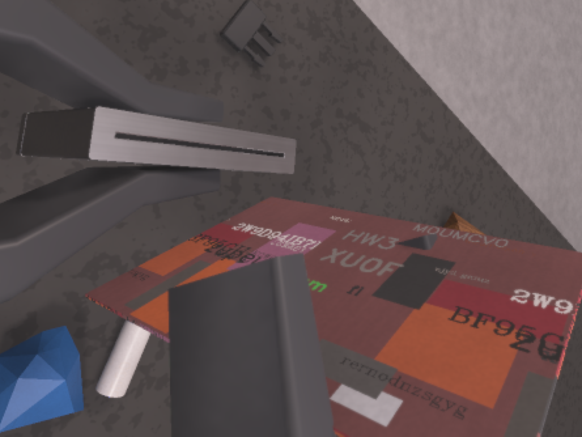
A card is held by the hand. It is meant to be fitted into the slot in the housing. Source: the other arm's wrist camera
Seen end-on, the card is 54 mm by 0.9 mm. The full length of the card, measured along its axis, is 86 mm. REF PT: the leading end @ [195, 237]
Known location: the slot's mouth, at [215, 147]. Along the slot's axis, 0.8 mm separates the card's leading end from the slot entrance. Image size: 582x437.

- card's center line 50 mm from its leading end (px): [357, 285]
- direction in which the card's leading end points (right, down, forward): [-0.81, -0.02, 0.58]
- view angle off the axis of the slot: 38.6°
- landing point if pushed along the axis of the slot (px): [193, 237]
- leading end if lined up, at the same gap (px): [217, 147]
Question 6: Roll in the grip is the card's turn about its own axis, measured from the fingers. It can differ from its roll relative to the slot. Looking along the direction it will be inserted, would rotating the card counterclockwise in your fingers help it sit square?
No
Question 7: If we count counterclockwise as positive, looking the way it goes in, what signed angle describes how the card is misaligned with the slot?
22.0°
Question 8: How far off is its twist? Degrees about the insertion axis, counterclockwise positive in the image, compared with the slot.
+22.0
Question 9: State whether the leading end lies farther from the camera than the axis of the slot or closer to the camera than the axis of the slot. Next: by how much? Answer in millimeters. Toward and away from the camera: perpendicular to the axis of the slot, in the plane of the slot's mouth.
closer, 2.5 mm
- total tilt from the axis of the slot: 3.1°
